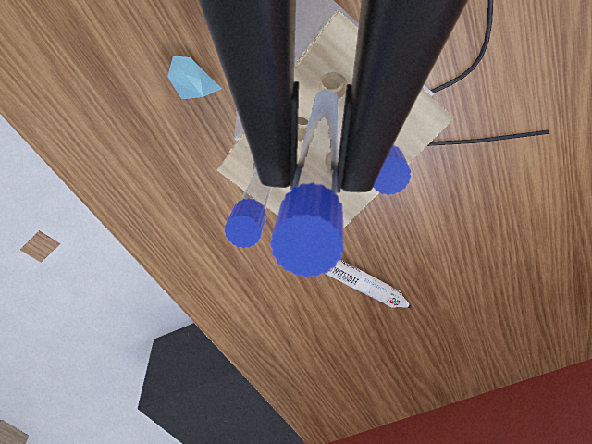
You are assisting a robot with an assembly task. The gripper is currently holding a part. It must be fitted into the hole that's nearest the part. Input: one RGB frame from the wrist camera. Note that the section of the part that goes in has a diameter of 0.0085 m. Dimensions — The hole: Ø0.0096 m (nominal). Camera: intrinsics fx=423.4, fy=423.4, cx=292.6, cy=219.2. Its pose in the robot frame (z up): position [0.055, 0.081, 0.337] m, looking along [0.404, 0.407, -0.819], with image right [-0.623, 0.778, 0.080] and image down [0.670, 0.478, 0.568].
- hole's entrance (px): [332, 88]
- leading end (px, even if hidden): [326, 101]
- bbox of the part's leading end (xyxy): [315, 89, 337, 112]
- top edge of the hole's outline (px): [333, 74]
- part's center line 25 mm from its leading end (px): [323, 120]
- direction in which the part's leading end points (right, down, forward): [0.10, -0.47, 0.88]
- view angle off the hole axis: 10°
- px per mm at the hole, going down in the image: 2.9
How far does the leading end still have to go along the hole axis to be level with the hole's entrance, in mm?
Can't tell exactly from nearly end-on: probably 0 to 12 mm. A look from the side would help.
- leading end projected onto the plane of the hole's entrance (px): [326, 96]
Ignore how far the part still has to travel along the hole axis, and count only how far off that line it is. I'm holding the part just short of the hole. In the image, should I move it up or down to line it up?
up
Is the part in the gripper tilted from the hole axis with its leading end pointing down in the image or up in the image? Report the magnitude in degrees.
1° up
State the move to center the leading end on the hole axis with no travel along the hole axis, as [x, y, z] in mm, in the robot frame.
[-3.3, -0.1, 0.0]
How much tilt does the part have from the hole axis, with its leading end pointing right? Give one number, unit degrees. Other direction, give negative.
1
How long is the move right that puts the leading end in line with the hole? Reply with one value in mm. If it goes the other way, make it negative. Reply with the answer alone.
2
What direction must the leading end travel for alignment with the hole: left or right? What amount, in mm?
2 mm right
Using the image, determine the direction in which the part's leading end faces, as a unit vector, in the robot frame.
[-0.02, 0.21, -0.98]
